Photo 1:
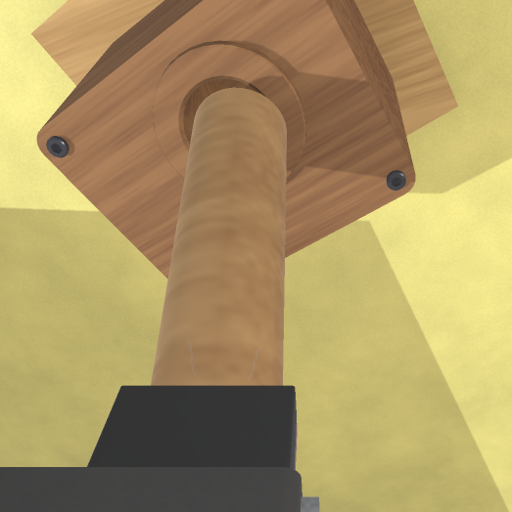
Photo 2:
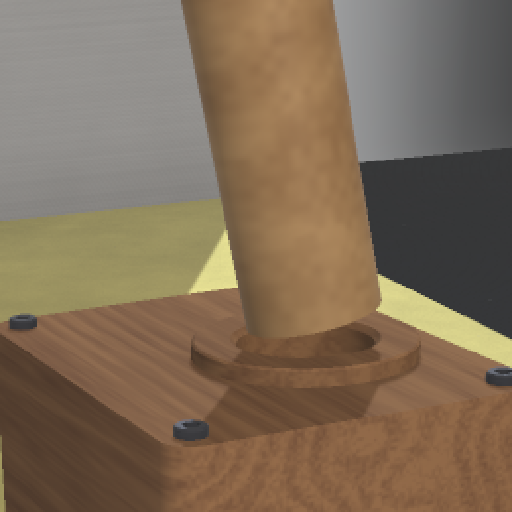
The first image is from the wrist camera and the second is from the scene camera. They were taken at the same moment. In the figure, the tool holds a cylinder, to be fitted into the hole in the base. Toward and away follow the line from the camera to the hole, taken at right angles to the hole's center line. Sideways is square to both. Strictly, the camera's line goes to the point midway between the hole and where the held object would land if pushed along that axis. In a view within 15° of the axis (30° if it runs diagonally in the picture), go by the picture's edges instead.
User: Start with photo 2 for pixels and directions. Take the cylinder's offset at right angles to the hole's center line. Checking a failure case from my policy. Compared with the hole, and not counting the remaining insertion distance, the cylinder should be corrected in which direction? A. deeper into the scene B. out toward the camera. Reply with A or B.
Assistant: A

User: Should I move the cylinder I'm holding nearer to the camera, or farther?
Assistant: I should move it farther.

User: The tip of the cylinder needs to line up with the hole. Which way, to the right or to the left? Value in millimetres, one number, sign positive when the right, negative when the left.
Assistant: -1.3
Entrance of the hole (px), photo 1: [229, 129]
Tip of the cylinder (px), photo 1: [240, 132]
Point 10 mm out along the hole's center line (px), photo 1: [224, 146]
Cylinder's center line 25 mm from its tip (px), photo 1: [234, 199]
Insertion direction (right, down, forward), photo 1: [0.00, -0.72, 0.69]
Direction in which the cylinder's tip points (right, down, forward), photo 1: [-0.03, -0.84, 0.54]
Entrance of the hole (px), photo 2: [305, 336]
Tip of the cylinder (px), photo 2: [313, 314]
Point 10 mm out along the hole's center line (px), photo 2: [306, 278]
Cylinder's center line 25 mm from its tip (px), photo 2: [286, 165]
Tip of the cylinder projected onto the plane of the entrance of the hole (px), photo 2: [312, 342]
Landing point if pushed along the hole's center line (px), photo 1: [242, 124]

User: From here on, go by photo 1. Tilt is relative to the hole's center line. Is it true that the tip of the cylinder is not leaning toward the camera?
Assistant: No

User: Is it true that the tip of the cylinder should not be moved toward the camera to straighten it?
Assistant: Yes

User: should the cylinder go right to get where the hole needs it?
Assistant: no

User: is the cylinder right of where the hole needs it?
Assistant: yes

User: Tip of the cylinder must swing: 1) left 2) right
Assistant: 2

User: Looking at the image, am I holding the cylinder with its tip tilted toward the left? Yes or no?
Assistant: Yes
